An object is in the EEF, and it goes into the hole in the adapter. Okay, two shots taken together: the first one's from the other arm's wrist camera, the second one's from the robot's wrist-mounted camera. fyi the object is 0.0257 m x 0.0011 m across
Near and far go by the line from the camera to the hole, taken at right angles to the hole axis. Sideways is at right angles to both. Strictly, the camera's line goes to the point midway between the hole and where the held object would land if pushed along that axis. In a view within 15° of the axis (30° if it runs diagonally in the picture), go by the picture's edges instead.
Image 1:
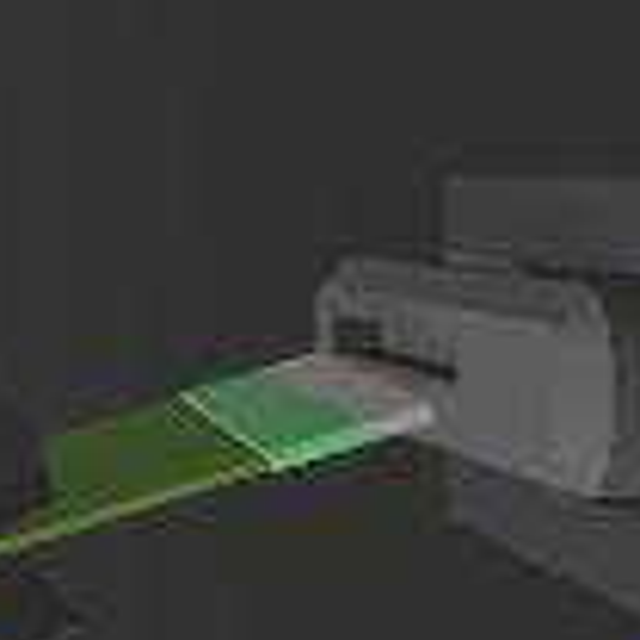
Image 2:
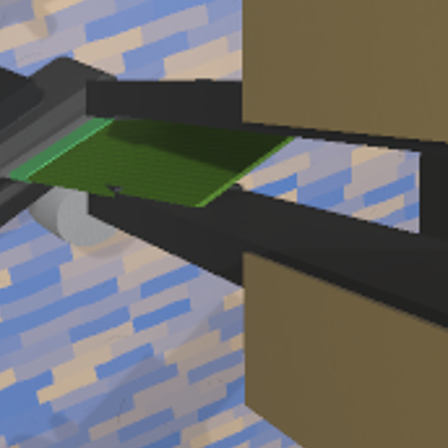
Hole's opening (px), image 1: (385, 345)
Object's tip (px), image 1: (371, 383)
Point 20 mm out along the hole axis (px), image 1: (72, 349)
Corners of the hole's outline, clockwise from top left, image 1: (326, 313), (455, 340), (455, 383), (326, 349)
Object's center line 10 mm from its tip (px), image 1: (222, 429)
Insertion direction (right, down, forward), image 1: [0.98, 0.00, 0.19]
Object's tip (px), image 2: (56, 136)
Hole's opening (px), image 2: (55, 148)
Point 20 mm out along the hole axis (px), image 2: (127, 187)
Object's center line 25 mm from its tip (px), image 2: (138, 145)
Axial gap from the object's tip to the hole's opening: 0.7 mm
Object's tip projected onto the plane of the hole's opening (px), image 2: (54, 135)
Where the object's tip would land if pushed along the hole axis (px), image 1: (382, 383)

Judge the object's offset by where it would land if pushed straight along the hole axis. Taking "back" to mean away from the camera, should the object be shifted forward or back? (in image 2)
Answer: back

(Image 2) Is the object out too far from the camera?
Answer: No

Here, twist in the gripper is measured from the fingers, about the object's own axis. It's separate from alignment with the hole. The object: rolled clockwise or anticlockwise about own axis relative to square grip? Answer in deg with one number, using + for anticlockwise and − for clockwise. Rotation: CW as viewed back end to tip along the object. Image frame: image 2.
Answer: 28

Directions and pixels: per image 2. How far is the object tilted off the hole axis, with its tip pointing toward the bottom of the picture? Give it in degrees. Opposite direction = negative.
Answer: 10

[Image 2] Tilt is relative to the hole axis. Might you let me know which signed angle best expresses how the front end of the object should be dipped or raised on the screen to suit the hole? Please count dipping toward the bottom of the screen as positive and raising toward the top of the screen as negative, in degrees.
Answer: -10°

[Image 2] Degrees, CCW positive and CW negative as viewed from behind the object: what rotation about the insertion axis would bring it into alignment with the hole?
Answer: 2°

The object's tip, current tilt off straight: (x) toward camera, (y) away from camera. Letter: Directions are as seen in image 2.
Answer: y

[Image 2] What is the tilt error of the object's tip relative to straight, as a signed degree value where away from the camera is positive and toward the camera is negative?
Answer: +12°

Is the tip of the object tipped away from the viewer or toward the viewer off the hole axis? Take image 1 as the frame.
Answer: Toward

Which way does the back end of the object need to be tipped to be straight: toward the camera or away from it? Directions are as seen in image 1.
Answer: The back end needs to be tipped toward the camera.

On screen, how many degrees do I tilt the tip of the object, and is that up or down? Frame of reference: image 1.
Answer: 16°, down

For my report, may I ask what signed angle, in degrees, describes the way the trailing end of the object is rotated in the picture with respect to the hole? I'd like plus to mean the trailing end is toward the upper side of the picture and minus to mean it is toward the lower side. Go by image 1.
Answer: -16°
